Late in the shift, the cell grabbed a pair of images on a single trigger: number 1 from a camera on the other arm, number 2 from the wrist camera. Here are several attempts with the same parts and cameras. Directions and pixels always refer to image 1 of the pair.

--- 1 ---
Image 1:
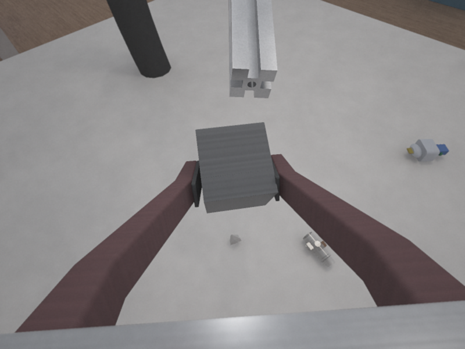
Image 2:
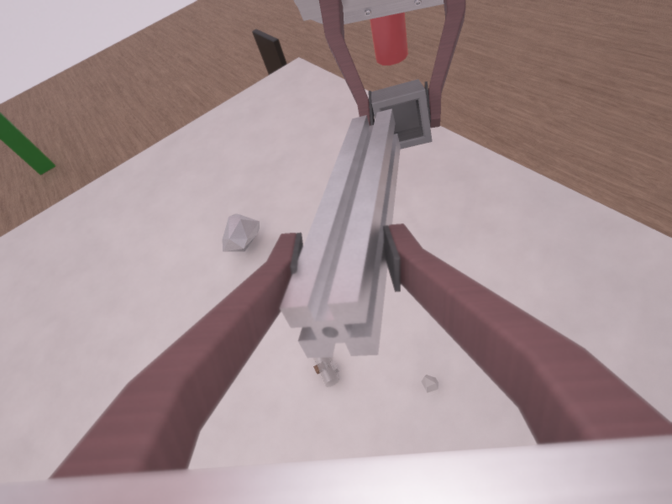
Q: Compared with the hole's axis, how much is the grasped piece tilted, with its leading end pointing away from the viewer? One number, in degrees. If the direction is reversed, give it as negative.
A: -5
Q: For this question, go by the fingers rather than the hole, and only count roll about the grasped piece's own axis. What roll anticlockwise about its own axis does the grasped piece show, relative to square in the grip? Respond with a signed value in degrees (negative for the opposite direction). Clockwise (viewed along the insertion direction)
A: 13
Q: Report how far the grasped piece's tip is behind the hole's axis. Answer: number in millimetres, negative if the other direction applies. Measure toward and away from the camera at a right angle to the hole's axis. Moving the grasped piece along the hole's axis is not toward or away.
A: -3.0
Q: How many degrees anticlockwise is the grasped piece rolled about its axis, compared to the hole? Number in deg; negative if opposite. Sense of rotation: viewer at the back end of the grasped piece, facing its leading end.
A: 2
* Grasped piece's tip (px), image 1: (251, 84)
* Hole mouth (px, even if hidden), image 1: (228, 139)

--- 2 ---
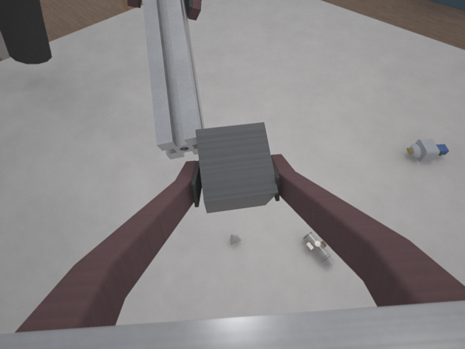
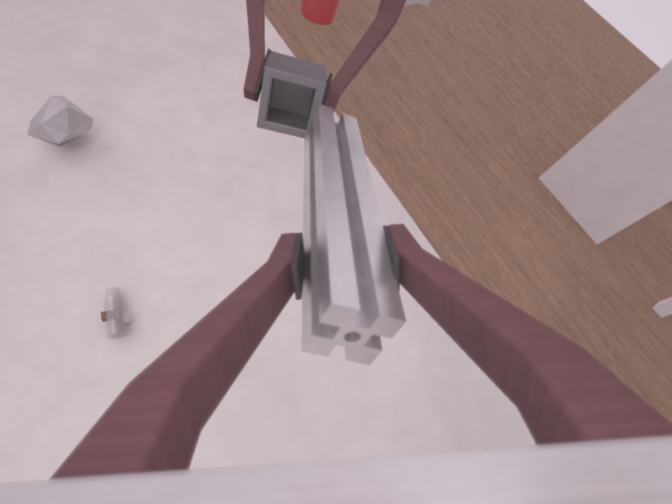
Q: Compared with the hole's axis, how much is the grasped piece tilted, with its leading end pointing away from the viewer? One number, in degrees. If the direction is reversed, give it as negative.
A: -1
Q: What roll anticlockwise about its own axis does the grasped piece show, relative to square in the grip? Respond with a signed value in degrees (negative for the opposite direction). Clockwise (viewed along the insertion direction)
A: -28
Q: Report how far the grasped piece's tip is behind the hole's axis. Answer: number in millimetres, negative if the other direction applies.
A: 6.0
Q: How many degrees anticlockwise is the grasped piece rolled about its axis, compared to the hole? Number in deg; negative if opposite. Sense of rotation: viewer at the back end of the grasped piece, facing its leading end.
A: -8
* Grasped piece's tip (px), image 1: (184, 148)
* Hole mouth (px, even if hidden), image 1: (228, 139)
